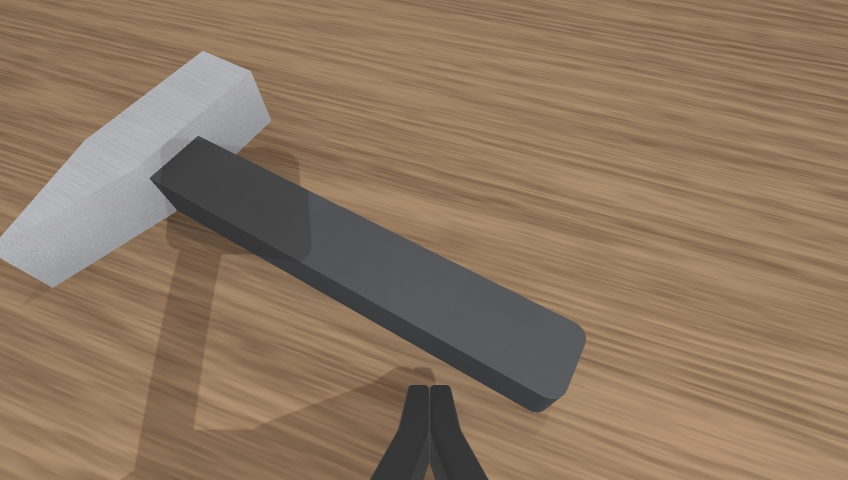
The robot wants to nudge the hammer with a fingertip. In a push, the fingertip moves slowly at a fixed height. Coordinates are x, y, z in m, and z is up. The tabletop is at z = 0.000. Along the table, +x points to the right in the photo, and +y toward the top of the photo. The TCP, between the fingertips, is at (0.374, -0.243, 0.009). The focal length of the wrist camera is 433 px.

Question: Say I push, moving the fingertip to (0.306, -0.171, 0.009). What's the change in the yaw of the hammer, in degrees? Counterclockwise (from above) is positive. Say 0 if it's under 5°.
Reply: 15

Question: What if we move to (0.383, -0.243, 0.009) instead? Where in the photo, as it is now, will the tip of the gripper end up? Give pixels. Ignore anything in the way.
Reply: (455, 403)

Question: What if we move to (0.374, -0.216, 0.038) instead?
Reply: (428, 292)

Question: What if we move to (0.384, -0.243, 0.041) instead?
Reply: (467, 381)
